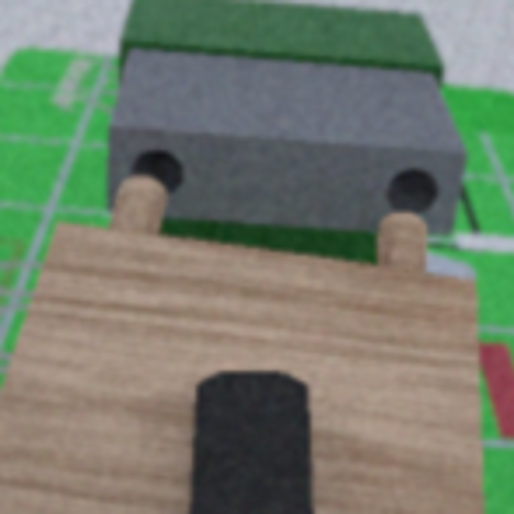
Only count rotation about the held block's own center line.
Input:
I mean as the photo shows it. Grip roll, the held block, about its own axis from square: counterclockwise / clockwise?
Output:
Clockwise
